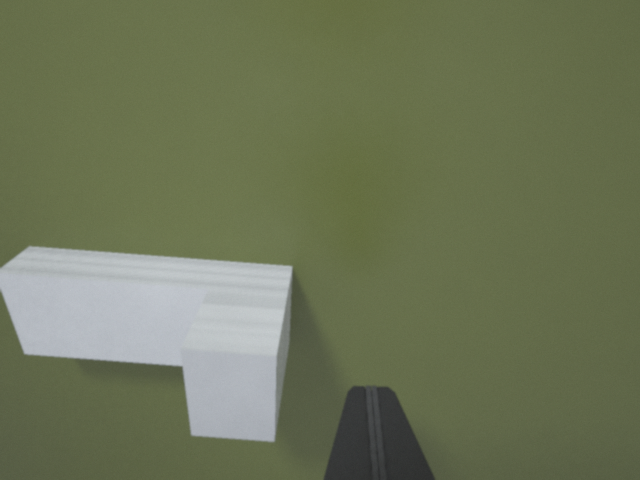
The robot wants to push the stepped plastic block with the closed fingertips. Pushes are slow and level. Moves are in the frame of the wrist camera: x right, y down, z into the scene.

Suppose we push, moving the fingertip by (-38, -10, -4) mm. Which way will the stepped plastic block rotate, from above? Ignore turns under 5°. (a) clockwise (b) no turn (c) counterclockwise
c
